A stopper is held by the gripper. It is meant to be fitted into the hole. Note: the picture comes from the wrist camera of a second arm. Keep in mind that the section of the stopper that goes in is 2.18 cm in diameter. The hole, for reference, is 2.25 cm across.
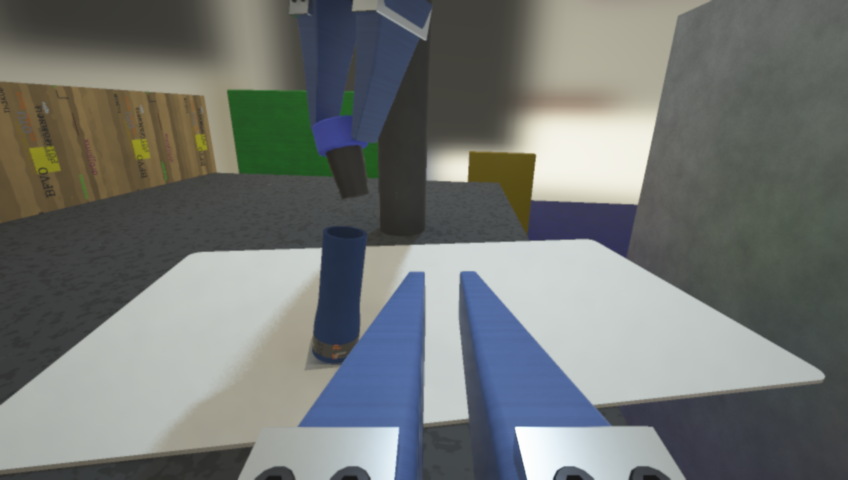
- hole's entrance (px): (345, 232)
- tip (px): (355, 196)
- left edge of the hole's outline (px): (326, 230)
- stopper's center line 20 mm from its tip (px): (347, 164)
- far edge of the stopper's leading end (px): (356, 197)
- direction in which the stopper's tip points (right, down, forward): [0.23, 0.97, 0.10]
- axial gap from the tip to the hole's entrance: 21.4 mm
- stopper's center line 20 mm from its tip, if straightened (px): (358, 164)
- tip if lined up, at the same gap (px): (348, 198)
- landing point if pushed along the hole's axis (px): (352, 229)
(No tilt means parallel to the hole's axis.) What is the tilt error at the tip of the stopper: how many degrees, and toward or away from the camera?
16° toward the camera
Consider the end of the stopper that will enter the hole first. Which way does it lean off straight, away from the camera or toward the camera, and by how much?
Toward the camera, 16°
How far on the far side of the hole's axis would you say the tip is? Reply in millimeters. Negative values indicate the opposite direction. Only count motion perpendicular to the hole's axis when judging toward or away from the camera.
7.3
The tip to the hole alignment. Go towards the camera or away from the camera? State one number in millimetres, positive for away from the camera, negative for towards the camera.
-7.3
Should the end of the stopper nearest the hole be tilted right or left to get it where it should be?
left
